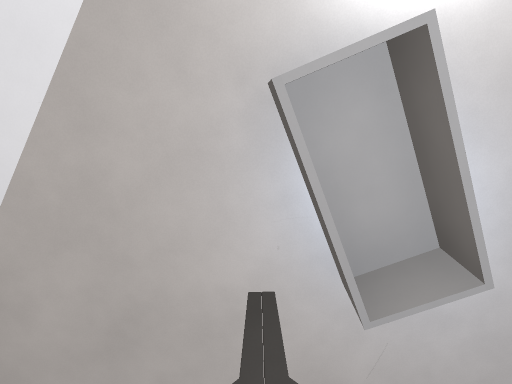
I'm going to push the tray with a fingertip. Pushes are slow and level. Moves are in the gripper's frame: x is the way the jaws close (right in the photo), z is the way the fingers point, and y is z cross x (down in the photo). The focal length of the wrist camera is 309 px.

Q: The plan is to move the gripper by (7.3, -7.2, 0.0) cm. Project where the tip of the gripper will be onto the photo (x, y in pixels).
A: (420, 161)

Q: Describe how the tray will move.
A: It slides along with almost no turn.

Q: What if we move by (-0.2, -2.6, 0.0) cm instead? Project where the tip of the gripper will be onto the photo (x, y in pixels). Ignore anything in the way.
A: (256, 258)

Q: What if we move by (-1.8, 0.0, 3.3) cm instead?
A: (231, 269)

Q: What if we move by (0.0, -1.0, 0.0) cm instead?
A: (261, 286)
